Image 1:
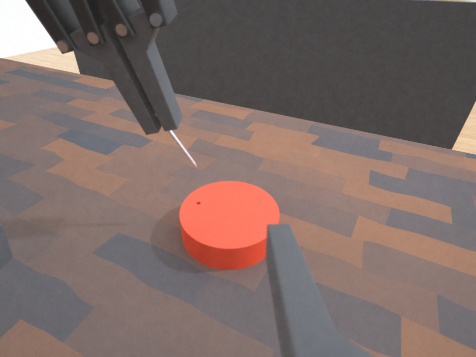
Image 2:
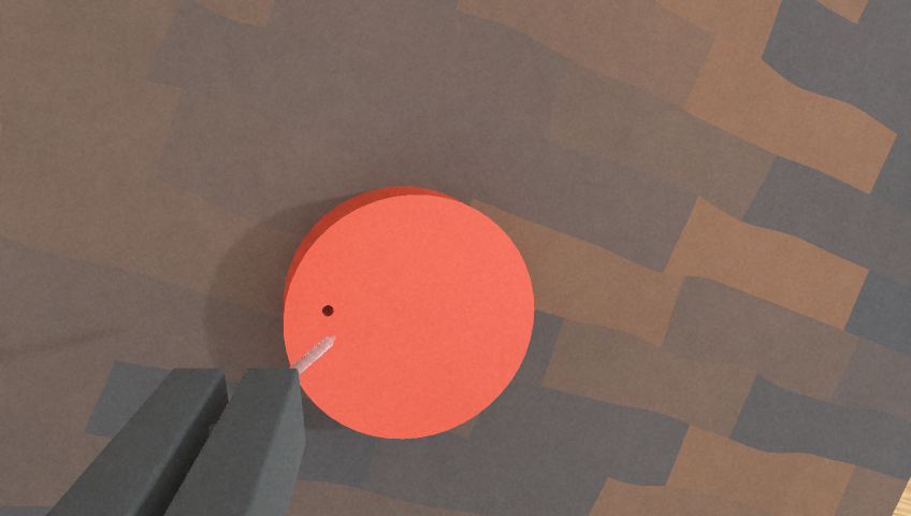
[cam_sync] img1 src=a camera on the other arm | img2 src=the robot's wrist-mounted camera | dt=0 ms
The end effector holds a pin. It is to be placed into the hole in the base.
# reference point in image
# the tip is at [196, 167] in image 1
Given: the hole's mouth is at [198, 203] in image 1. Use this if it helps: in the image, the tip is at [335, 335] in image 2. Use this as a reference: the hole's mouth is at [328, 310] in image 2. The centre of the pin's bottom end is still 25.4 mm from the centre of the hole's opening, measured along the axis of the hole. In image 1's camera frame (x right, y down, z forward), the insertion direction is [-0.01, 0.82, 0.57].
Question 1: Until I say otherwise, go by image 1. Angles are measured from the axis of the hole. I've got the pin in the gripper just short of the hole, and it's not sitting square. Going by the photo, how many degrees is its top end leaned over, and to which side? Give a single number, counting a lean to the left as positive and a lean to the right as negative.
29°

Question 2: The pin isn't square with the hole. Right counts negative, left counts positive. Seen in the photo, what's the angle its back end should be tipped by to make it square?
-29°

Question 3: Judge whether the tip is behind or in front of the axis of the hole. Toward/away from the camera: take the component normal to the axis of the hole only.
Behind

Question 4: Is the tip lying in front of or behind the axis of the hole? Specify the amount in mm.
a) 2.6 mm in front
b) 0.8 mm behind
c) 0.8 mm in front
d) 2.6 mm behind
d

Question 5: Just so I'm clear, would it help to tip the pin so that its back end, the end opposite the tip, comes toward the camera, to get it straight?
Yes
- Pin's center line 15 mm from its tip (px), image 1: [182, 147]
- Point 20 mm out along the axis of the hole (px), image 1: [196, 177]
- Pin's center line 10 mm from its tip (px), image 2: [311, 356]
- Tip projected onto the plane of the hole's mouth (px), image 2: [327, 299]
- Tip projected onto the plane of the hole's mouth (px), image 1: [199, 200]

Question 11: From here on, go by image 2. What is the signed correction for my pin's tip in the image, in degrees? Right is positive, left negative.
-29°
